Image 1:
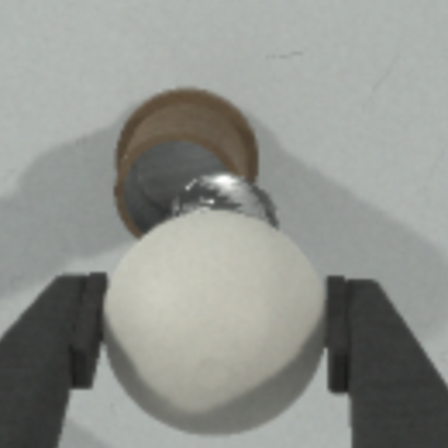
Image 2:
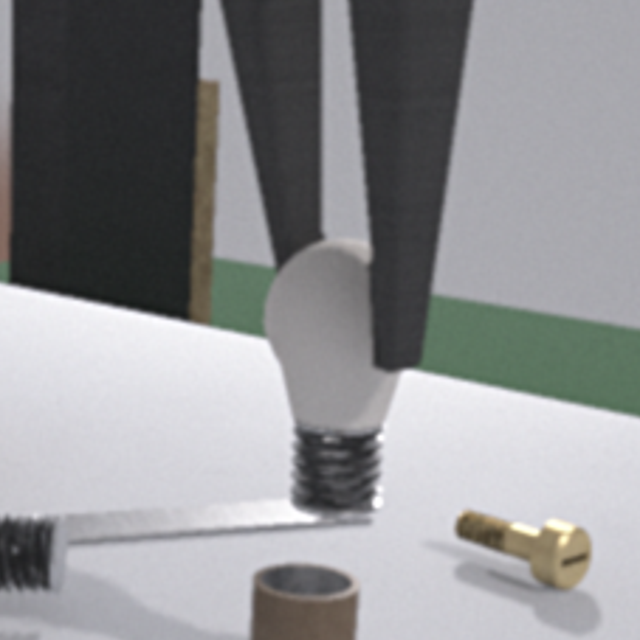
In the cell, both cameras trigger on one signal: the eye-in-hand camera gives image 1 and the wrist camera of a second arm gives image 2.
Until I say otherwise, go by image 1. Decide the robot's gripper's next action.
Shift the gripped bulb 8 mm left and 2 mm away from the camera. Then guide it straight in.

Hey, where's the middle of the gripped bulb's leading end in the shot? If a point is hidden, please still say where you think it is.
(223, 225)

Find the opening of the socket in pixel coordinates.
(178, 194)

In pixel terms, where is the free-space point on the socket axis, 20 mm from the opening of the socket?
(167, 236)

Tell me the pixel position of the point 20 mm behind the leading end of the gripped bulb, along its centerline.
(218, 277)

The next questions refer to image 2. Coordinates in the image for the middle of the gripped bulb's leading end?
(334, 506)

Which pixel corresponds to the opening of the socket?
(306, 580)

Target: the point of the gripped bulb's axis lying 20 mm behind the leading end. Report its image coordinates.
(339, 400)

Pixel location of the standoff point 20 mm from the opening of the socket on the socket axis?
(312, 479)

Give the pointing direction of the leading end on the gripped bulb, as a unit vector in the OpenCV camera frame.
[-0.03, 0.96, 0.26]

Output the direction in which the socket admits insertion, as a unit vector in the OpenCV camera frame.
[-0.04, 0.97, 0.23]

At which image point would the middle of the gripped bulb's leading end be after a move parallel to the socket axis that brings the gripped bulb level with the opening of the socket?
(328, 594)

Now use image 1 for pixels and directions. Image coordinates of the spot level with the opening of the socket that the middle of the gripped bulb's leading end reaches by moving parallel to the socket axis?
(228, 190)
